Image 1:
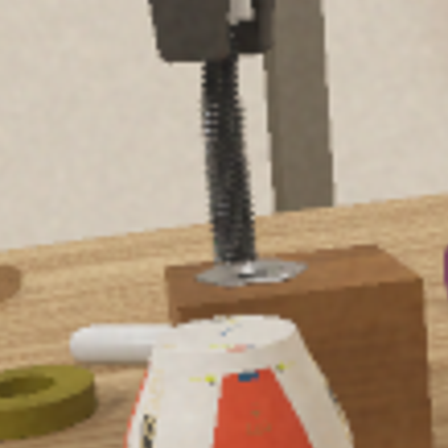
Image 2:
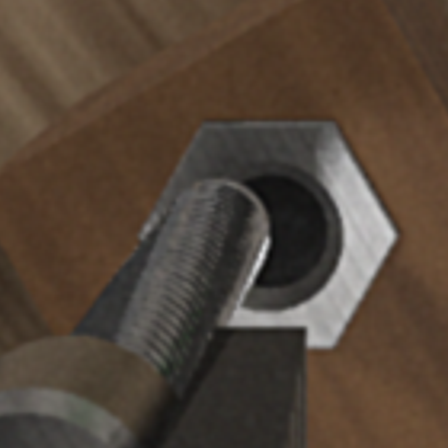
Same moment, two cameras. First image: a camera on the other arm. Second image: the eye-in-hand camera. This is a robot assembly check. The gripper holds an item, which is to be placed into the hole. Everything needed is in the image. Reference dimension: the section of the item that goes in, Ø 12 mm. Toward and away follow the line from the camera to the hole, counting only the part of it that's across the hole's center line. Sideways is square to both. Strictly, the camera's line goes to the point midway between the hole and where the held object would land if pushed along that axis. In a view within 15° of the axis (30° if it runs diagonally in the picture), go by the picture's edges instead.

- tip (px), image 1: (236, 261)
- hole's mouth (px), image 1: (251, 270)
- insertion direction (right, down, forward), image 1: [0.05, 0.97, 0.23]
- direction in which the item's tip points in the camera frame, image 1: [0.06, 0.97, 0.24]
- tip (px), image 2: (217, 230)
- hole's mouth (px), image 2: (268, 236)
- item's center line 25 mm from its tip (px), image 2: (169, 306)
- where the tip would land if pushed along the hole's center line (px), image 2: (222, 221)
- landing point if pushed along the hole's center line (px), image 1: (237, 274)

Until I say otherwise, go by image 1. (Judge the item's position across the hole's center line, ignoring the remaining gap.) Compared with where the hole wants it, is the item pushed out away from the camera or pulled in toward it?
Pulled in

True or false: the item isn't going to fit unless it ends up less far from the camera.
False
